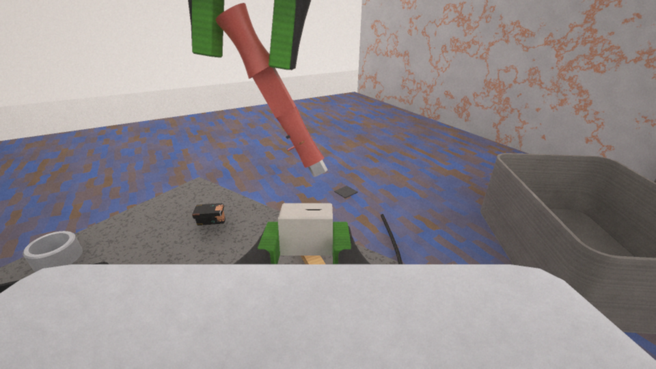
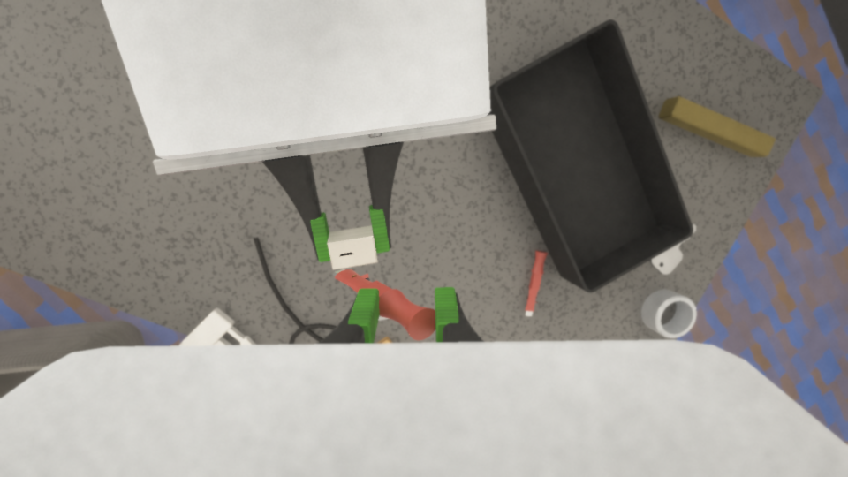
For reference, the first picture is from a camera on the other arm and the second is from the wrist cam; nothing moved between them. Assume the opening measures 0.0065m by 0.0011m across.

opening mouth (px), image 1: (313, 209)
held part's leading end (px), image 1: (320, 173)
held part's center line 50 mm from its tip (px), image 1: (244, 37)
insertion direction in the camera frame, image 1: [0.00, 0.93, 0.37]
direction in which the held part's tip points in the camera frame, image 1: [0.46, 0.82, 0.35]
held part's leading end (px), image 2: (339, 271)
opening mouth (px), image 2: (346, 254)
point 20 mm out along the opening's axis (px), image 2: (344, 272)
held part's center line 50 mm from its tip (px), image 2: (409, 315)
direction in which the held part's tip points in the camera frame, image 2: [-0.58, -0.20, 0.79]
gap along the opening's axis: 14 mm
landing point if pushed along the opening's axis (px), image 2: (340, 258)
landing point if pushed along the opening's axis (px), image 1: (320, 207)

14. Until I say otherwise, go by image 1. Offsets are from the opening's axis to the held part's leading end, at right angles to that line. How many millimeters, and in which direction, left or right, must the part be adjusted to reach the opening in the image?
3 mm, left

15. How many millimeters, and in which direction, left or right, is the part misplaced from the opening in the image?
3 mm, right

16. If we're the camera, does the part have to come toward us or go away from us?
toward us

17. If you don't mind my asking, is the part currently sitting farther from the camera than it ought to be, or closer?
farther

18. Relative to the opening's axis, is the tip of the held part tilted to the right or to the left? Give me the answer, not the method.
right

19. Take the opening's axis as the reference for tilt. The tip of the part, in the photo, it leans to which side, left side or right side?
right

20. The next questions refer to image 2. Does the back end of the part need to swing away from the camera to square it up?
Yes

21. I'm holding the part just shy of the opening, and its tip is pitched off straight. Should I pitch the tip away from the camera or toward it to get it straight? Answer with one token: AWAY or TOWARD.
TOWARD

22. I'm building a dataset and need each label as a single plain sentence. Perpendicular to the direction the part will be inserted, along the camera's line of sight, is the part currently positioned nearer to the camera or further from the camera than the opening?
It is positioned further from the camera.

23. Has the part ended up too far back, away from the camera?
Yes
